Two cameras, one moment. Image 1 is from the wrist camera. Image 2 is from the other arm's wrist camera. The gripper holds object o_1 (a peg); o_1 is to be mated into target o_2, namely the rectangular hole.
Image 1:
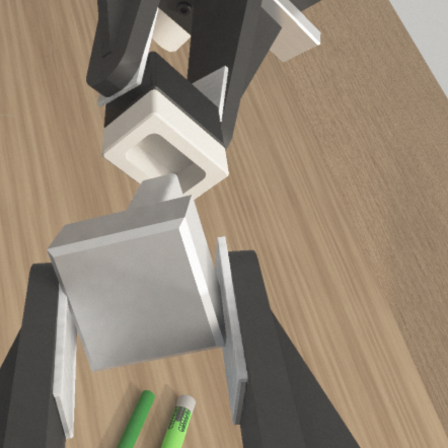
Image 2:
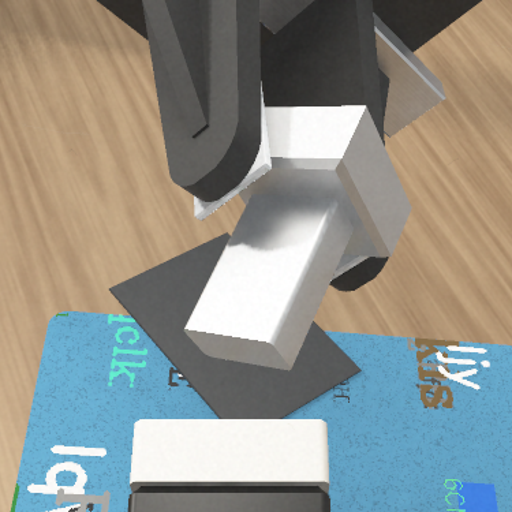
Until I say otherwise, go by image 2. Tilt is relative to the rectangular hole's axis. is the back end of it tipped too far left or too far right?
right
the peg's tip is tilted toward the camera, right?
no
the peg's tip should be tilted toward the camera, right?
yes
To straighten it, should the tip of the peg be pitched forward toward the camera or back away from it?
The tip should be pitched forward toward the camera.
